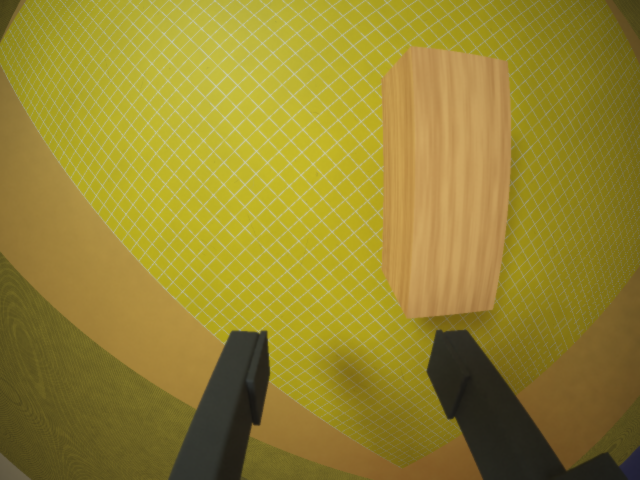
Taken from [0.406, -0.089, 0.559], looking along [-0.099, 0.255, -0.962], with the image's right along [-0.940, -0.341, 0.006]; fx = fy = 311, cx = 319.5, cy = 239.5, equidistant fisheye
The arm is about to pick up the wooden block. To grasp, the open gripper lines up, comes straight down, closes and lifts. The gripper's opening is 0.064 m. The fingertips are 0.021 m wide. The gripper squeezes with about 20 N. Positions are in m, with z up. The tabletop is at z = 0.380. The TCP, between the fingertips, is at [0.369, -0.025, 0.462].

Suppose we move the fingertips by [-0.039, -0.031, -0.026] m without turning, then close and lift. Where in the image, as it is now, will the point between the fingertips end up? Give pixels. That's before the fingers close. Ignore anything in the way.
[448, 286]

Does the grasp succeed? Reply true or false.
true

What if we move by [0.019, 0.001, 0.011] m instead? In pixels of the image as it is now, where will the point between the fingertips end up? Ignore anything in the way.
[302, 361]

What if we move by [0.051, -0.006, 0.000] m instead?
[225, 301]

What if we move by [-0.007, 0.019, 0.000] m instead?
[349, 392]

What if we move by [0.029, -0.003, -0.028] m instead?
[287, 293]
